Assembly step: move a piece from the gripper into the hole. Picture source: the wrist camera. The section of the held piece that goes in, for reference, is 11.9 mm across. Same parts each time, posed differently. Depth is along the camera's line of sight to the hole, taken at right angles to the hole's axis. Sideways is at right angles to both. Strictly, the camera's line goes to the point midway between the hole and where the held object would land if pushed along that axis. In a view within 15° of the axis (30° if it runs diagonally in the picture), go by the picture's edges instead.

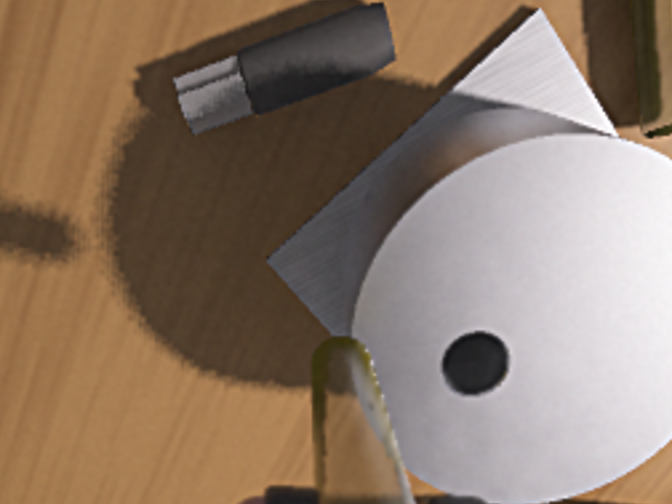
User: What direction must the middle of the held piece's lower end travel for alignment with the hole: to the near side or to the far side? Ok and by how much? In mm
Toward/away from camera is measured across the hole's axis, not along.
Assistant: 12.3 mm to the far side
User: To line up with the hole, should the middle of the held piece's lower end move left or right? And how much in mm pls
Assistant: 25.0 mm right

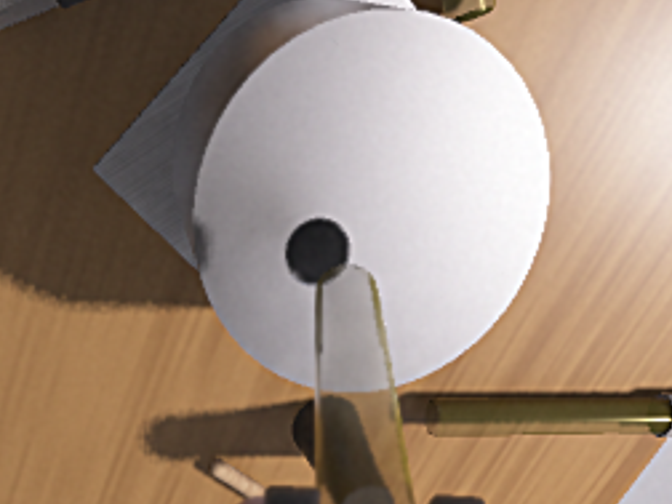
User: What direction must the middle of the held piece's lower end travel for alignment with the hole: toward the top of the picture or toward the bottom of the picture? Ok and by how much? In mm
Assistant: 0.5 mm up
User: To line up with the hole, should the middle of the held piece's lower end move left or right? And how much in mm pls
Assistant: 0.0 mm

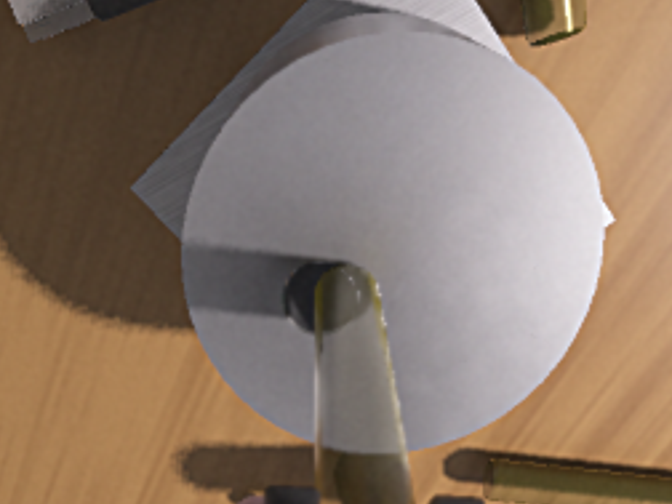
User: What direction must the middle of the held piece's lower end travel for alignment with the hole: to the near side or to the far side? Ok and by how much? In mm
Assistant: 0.8 mm to the far side
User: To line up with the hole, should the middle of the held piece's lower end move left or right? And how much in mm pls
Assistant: 4.9 mm left
